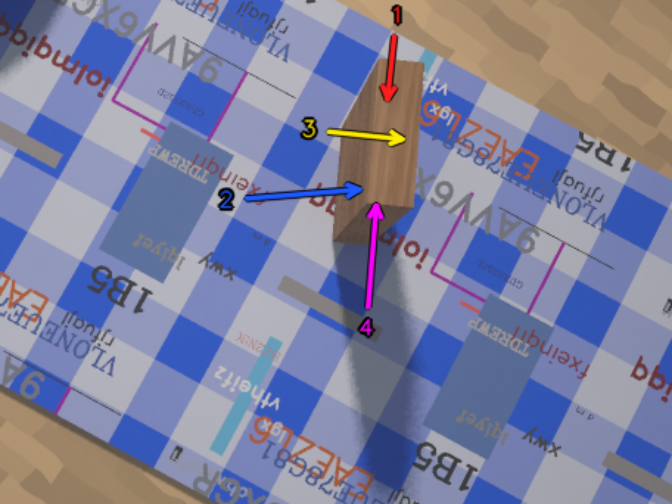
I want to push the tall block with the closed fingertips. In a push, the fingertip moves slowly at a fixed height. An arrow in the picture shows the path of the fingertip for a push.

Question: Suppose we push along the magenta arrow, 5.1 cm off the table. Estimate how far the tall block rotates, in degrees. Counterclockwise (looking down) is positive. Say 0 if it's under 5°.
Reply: 0
